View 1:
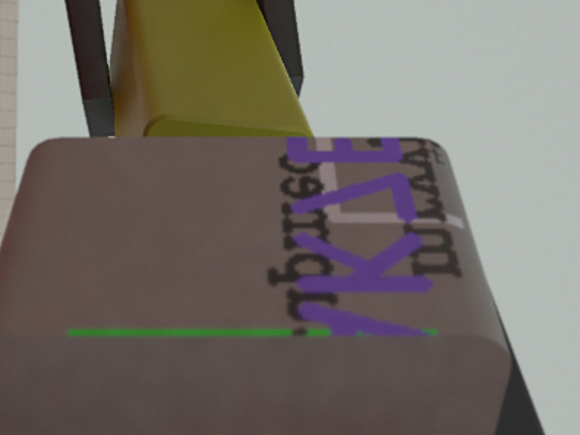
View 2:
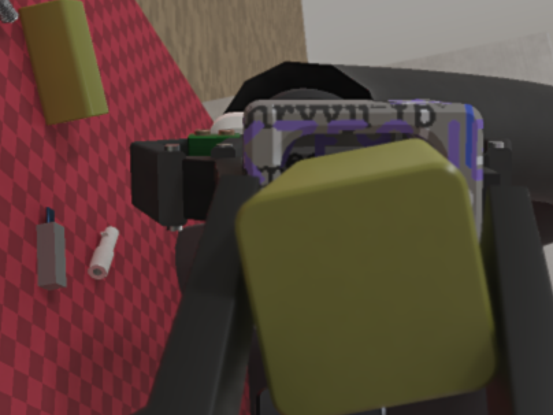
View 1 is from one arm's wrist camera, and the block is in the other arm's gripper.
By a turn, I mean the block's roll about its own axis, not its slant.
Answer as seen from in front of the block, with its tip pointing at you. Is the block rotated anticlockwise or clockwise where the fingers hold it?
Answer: clockwise

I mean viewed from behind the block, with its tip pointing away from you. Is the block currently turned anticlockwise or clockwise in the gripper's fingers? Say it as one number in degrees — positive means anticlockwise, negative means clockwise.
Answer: +13
